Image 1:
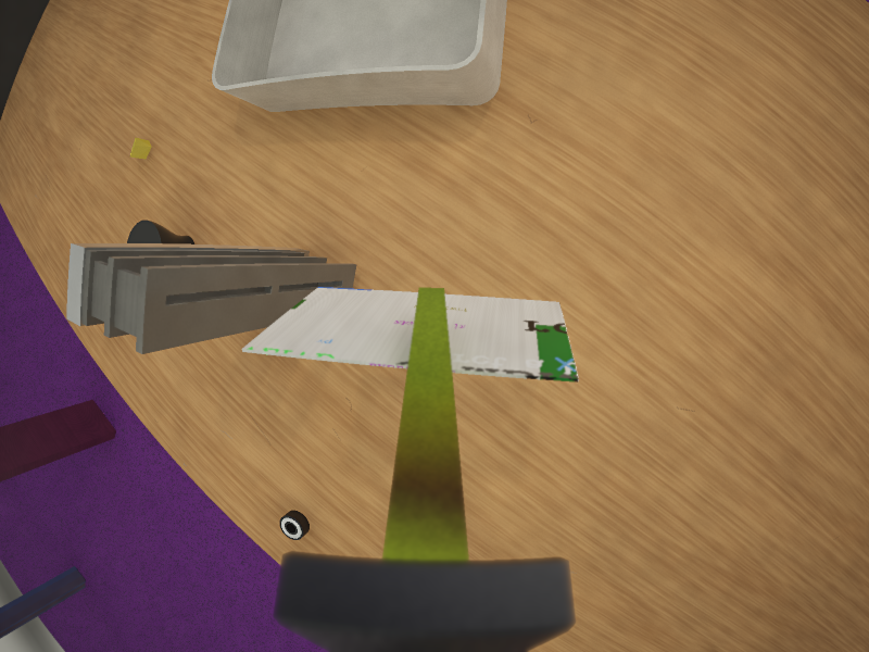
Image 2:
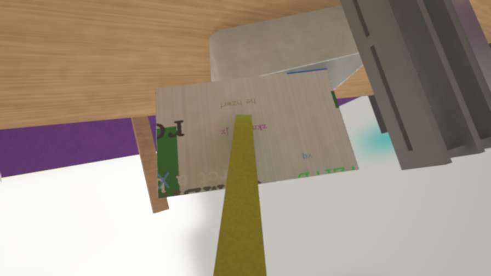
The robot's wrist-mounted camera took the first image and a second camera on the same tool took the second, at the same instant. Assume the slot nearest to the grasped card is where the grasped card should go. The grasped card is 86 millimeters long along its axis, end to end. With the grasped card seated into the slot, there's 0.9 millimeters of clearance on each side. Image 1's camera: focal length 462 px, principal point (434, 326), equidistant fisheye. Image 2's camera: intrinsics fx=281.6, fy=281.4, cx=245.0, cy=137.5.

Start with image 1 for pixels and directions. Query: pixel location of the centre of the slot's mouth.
(225, 294)
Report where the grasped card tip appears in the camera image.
(285, 314)
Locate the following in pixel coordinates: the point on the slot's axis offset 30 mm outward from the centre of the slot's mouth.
(292, 314)
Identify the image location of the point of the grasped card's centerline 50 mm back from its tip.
(442, 325)
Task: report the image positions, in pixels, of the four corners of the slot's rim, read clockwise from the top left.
(166, 296), (272, 286), (271, 293), (166, 305)
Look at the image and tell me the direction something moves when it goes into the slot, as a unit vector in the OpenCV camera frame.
[-0.94, -0.25, 0.25]
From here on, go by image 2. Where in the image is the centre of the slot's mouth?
(390, 96)
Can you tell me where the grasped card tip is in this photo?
(341, 114)
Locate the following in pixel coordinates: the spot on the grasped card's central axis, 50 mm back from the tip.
(235, 128)
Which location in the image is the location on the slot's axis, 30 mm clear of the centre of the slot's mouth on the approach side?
(337, 109)
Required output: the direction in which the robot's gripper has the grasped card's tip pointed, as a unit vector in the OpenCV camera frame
[0.99, -0.13, 0.06]
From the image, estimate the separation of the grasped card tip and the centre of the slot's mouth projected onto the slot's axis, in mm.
29.0 mm
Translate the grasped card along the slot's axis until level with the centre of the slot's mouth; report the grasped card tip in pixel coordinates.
(392, 102)
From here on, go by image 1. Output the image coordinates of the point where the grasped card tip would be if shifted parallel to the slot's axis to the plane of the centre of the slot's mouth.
(219, 294)
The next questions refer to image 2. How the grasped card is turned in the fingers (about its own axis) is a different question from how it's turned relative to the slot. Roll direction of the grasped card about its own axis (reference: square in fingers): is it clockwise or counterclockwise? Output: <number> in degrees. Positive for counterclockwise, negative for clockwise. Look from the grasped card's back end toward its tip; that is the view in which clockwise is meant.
-22
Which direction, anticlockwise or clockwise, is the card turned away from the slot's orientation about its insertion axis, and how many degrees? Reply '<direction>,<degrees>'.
anticlockwise,14
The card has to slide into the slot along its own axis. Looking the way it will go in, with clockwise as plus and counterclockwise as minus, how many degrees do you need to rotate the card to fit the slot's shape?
+14°
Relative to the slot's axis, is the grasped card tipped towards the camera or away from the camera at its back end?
Away
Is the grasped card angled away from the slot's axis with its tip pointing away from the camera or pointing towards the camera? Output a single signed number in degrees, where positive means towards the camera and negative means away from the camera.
10
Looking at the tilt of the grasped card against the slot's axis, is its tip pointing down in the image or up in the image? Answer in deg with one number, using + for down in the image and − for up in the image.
6
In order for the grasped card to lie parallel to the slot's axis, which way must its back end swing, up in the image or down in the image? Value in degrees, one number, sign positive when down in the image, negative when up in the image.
6
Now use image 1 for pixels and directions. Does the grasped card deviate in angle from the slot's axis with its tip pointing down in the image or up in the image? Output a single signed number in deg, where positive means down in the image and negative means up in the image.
11
